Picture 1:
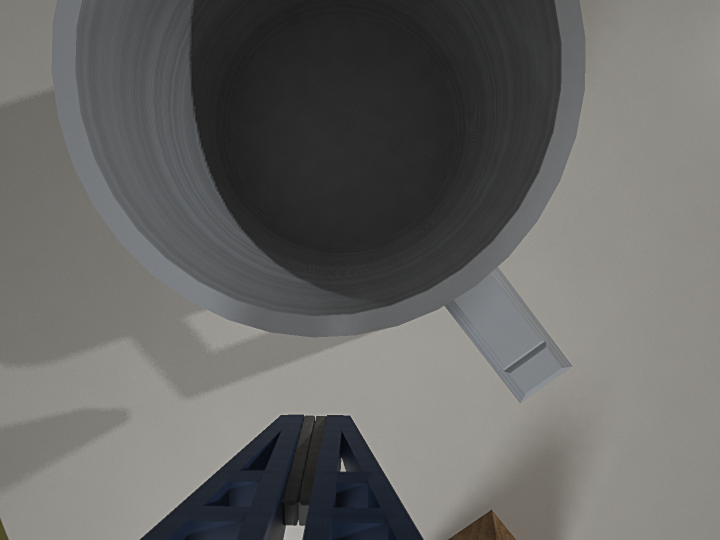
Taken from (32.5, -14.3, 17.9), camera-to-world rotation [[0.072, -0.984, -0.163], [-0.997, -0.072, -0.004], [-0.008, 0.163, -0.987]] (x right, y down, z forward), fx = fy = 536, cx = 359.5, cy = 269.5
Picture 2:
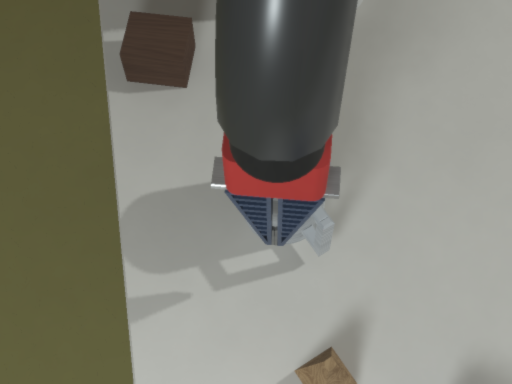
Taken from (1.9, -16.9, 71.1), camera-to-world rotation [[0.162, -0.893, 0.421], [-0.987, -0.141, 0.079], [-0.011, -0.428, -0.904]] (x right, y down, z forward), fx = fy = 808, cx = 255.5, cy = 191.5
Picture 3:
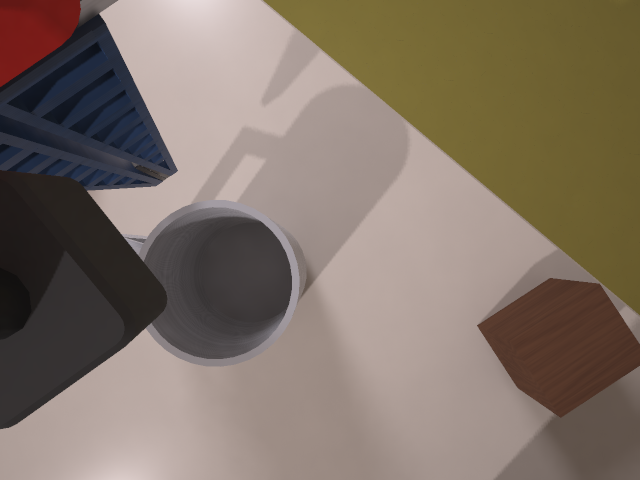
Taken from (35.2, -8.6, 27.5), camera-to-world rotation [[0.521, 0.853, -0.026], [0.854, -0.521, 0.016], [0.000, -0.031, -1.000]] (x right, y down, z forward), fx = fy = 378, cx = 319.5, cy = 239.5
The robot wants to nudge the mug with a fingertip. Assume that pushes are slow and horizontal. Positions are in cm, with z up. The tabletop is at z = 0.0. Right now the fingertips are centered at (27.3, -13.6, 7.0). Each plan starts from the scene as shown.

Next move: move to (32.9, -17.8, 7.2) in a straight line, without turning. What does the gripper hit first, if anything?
The mug

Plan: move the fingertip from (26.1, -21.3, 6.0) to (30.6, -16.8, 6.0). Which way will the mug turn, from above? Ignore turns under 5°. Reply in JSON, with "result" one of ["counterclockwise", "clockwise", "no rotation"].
{"result": "no rotation"}

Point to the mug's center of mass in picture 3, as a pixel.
(231, 272)
